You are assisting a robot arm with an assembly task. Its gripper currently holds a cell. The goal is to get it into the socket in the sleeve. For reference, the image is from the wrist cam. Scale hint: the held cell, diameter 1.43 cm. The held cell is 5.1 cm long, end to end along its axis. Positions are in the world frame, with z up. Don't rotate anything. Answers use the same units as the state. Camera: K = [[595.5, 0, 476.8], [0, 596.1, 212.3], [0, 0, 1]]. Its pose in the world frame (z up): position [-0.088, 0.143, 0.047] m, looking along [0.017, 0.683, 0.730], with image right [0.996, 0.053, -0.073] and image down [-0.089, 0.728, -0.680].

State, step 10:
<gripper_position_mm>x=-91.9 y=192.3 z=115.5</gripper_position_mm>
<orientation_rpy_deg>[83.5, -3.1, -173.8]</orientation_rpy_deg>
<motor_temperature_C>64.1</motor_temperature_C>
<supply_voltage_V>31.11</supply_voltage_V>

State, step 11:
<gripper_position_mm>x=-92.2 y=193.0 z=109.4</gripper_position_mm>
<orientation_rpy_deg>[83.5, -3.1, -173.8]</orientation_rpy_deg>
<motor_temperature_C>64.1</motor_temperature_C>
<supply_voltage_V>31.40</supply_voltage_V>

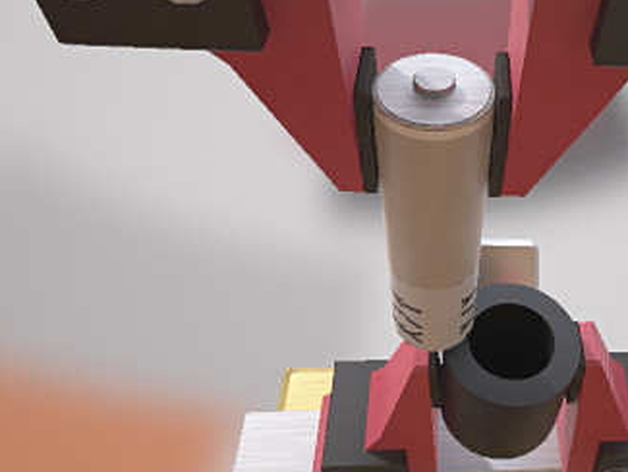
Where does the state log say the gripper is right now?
x=-92.2 y=193.0 z=109.4
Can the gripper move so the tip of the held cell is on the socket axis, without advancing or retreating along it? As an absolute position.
x=-78.7 y=195.0 z=104.7
